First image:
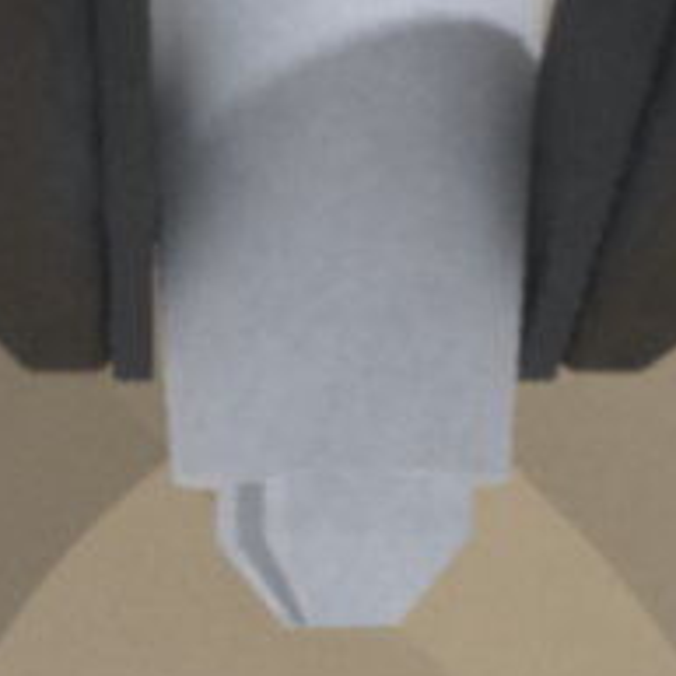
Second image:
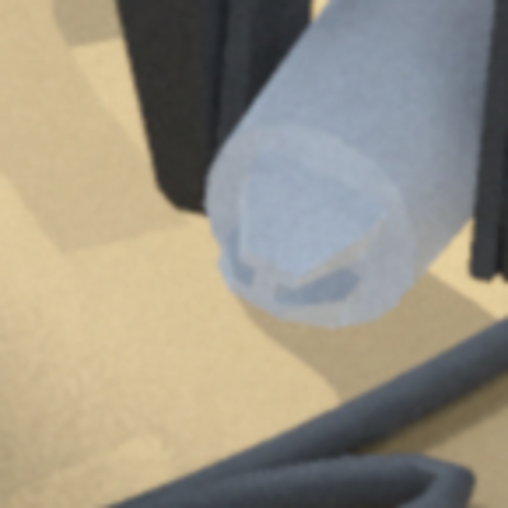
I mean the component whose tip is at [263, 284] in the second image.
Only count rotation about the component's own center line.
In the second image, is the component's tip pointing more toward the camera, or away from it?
toward
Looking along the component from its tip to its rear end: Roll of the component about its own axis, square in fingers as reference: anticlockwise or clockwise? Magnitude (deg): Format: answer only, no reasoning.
clockwise, 19°
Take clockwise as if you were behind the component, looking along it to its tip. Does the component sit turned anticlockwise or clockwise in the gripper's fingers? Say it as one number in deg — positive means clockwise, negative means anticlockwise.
-19
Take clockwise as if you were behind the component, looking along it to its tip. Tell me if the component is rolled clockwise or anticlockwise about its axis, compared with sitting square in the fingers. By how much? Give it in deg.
anticlockwise, 19°
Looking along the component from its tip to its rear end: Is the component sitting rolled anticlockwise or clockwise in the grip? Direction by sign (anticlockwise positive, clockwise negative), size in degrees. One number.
-19
